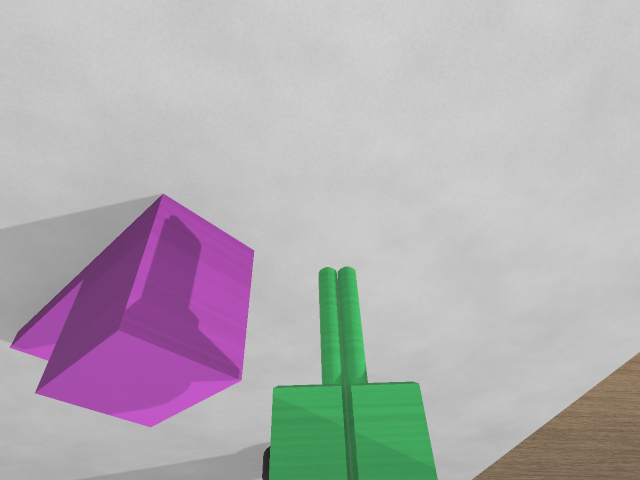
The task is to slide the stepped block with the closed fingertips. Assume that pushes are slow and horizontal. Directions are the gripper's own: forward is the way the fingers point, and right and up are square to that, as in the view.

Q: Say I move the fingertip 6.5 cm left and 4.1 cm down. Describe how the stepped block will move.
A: It slides along with almost no turn.

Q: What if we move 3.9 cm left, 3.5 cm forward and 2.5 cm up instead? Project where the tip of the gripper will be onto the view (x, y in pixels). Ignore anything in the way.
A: (205, 139)

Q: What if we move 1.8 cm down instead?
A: (336, 313)

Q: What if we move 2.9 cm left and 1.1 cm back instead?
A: (231, 311)

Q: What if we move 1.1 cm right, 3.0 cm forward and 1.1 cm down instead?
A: (363, 230)

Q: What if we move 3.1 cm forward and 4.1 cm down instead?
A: (330, 281)

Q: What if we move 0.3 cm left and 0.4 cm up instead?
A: (325, 269)
